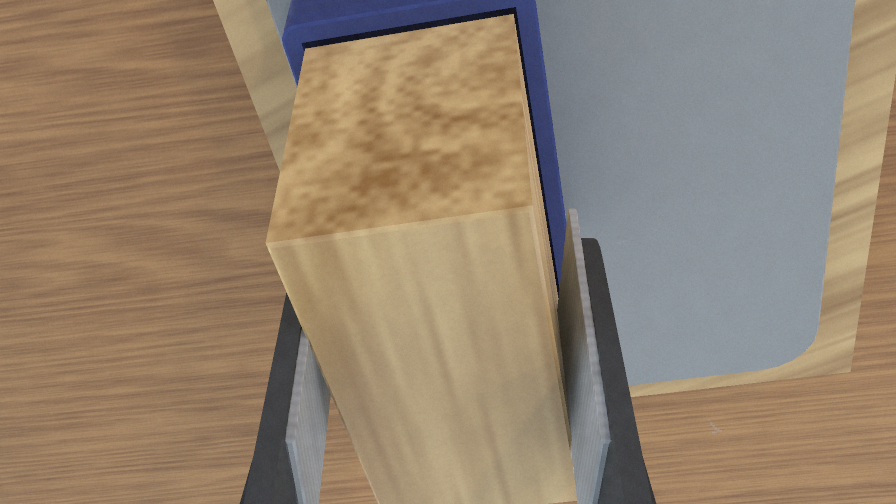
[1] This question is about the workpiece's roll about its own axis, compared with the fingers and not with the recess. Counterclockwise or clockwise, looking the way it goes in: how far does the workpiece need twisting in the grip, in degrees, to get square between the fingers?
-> clockwise, 10.6 degrees
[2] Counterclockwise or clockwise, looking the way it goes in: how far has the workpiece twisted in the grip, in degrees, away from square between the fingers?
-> counterclockwise, 10.6 degrees
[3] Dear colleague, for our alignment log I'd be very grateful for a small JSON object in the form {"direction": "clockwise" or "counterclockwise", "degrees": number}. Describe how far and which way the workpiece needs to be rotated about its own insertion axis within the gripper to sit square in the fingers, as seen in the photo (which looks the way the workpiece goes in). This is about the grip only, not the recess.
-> {"direction": "clockwise", "degrees": 10.6}
